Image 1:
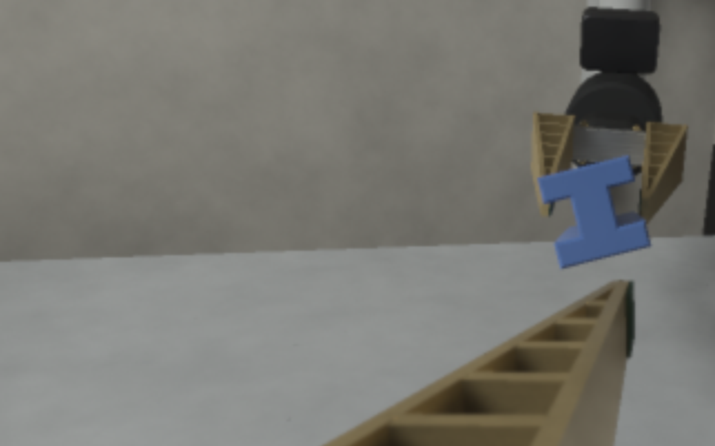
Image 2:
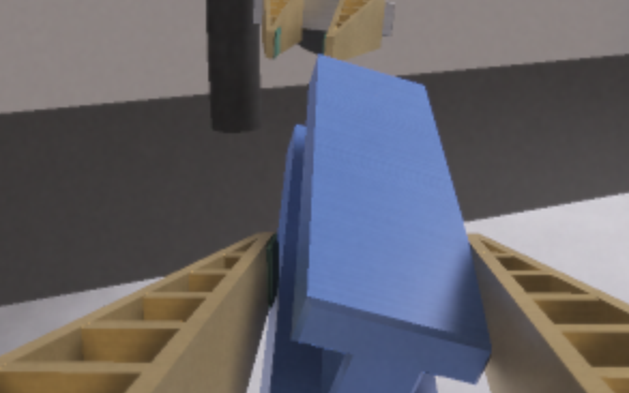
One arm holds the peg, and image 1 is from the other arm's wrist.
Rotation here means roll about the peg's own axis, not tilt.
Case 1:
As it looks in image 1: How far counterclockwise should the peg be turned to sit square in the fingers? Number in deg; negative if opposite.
-19

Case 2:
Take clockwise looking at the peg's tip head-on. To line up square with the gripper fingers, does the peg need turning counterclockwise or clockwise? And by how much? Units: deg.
19° clockwise

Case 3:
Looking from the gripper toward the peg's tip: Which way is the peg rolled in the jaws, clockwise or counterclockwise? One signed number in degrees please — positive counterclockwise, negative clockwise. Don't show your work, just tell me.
-19
